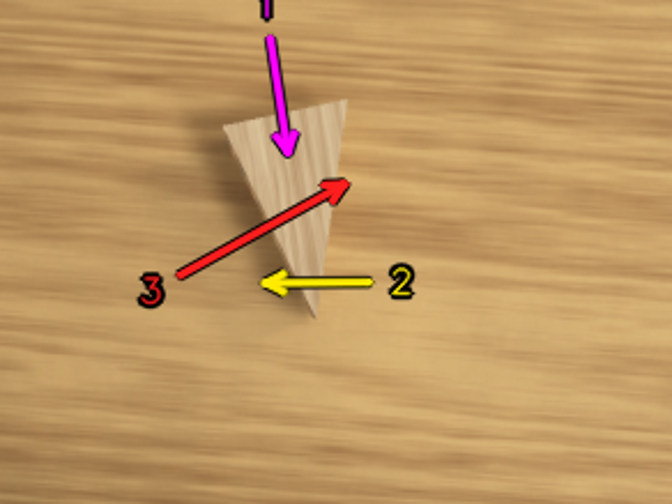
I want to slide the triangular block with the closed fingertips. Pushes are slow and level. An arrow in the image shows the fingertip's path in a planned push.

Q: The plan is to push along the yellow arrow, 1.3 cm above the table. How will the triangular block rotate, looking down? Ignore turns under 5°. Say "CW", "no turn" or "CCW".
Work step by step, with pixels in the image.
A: The push goes from (369, 282) to (265, 283).
In the image, it goes mostly left.
The center of mass is at (294, 189).
The push's line passes below the center of mass.
Pushing left, below the center of mass, turns it clockwise.
Answer: CW
